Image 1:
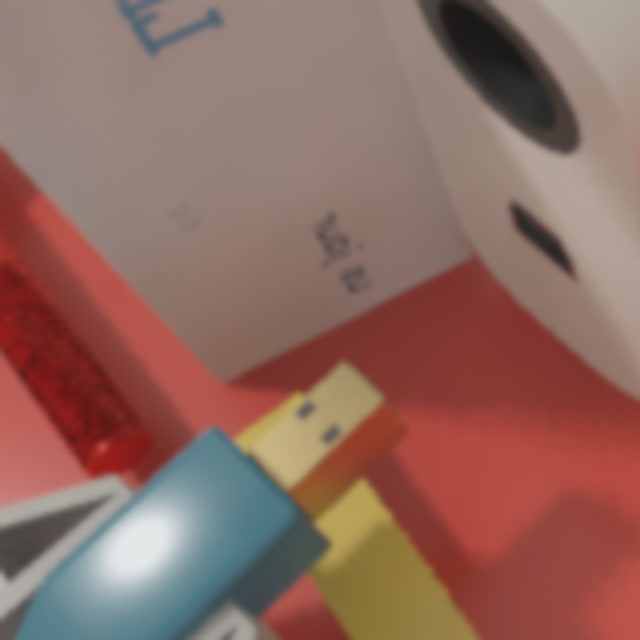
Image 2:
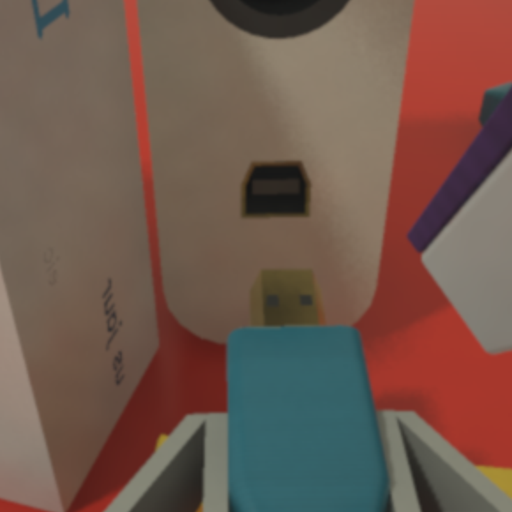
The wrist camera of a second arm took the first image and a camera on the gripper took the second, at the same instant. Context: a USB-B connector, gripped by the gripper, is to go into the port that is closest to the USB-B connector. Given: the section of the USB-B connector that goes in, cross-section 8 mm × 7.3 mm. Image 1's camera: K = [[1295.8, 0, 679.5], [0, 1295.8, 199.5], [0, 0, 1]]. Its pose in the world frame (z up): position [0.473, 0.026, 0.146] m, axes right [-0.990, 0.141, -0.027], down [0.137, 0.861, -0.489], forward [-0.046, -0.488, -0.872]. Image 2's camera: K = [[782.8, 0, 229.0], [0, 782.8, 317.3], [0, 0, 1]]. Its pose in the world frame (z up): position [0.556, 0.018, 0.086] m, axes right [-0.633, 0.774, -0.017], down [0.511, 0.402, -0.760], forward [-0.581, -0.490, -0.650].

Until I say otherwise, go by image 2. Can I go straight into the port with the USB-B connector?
Yes. It's lined up and straight, so slide it straight in.
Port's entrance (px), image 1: (541, 237)
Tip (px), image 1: (374, 392)
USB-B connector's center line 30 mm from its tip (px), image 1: (116, 635)
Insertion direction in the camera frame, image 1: [0.67, -0.65, 0.35]
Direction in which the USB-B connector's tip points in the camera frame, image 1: [0.67, -0.65, 0.35]
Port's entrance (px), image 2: (275, 189)
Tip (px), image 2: (285, 293)
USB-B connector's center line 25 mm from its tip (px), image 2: (301, 468)
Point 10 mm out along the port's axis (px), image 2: (279, 231)
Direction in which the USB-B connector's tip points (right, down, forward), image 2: [-0.01, -0.65, 0.76]
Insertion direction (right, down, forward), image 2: [-0.01, -0.65, 0.76]
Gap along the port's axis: 22.4 mm
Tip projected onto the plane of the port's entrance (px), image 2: (275, 189)
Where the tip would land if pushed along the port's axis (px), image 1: (540, 236)
